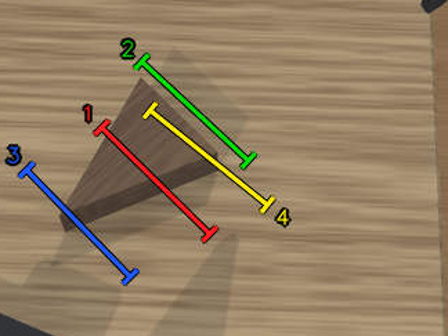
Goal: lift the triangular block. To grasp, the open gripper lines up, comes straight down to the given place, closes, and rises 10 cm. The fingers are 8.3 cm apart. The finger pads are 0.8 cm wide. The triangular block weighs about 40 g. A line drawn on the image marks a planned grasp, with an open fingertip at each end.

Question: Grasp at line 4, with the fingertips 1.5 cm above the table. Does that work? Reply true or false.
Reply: false
